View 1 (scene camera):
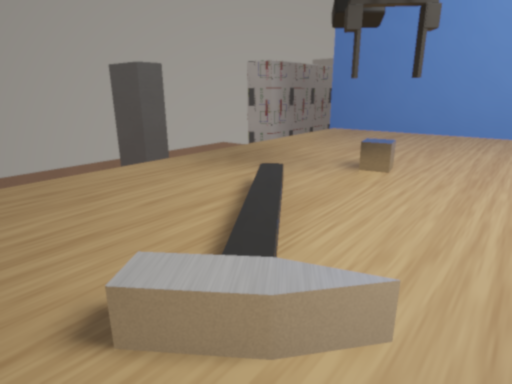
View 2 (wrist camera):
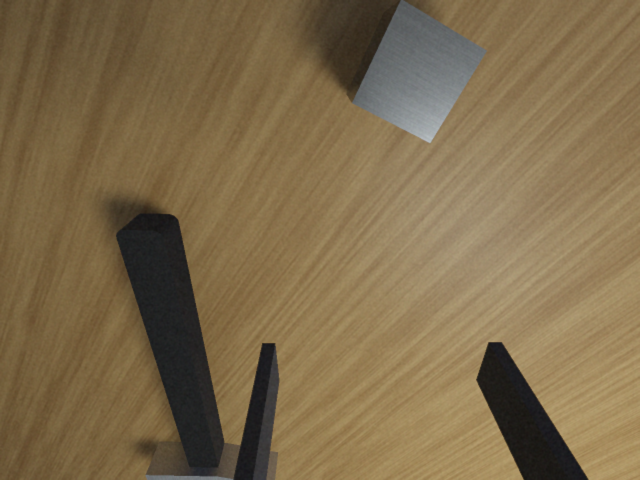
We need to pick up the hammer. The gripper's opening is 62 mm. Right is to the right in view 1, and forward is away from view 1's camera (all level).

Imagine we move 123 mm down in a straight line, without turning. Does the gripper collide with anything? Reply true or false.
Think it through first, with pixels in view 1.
Path of the gripper's tip: [385, 78] to [374, 187]
Height above the table: 117 mm to -6 mm
After 117 mm, a finger hits the table at [402, 180].
Answer: true
